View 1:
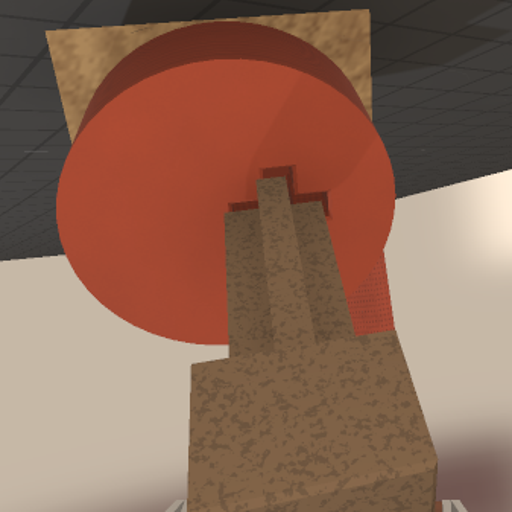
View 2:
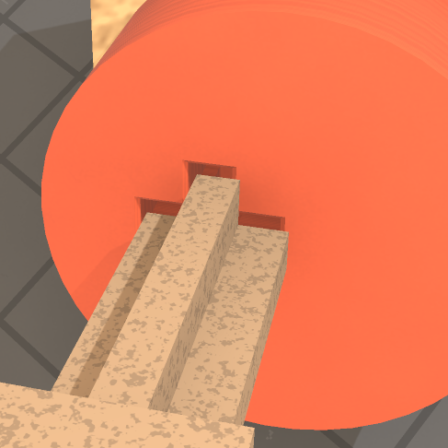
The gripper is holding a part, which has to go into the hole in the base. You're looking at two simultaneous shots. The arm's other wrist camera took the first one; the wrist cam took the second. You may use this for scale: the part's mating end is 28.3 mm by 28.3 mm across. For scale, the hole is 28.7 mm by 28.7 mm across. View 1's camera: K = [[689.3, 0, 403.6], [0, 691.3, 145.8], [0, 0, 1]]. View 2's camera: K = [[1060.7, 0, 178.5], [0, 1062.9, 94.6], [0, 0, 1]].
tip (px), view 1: (274, 216)
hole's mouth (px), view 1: (281, 211)
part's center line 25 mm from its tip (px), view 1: (281, 268)
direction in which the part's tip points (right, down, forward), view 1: [-0.24, -0.48, 0.85]
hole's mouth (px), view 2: (208, 229)
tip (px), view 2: (217, 237)
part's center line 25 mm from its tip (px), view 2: (188, 310)
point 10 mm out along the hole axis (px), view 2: (196, 258)
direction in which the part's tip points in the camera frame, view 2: [0.24, -0.40, 0.89]
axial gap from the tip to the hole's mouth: 2.2 mm
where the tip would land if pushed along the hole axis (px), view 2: (219, 231)
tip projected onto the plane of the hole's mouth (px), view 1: (273, 212)

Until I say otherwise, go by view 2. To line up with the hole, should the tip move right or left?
left

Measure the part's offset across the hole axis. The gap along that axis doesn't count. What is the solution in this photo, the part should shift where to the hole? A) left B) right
A

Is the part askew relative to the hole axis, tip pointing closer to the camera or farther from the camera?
farther

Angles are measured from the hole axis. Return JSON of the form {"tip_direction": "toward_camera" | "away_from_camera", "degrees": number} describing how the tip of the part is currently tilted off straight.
{"tip_direction": "away_from_camera", "degrees": 3.2}

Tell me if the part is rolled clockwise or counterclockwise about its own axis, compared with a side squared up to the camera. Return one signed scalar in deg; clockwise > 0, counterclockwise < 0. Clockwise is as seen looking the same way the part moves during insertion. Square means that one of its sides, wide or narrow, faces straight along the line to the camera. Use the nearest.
-17.1

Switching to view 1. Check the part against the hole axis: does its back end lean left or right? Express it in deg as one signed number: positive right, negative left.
-0.5
